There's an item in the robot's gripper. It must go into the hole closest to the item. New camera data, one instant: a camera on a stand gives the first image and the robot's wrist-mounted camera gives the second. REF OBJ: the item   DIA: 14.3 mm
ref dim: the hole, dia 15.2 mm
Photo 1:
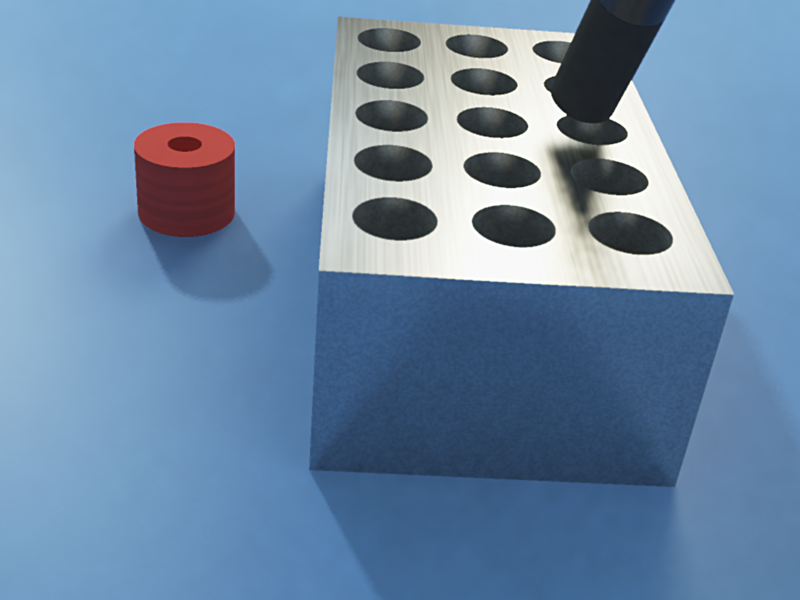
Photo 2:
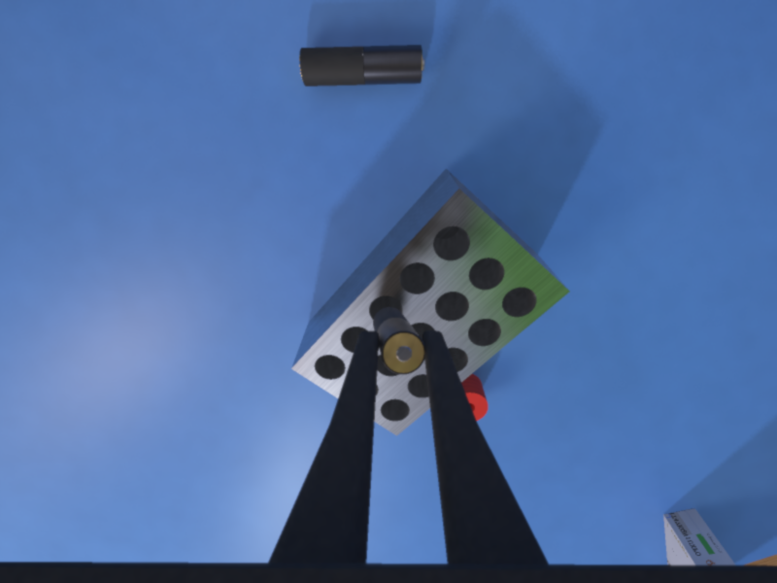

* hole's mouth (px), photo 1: (592, 129)
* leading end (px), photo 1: (582, 99)
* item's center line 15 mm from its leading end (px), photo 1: (609, 44)
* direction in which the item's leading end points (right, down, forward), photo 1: [-0.23, 0.57, 0.79]
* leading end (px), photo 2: (389, 323)
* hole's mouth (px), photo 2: (385, 310)
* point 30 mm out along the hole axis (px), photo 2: (384, 349)
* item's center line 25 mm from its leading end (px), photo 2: (395, 335)
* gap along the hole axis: 5.9 mm
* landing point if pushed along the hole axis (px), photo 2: (389, 316)
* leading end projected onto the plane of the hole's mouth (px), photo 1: (577, 125)

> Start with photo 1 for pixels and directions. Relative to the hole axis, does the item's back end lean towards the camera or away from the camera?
towards

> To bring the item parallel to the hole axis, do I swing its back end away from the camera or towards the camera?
away

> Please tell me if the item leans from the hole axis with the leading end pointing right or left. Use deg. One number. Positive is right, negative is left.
-13

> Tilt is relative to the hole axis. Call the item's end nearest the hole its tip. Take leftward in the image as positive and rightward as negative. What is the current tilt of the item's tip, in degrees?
13°

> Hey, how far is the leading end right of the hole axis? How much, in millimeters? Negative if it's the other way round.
-3.2
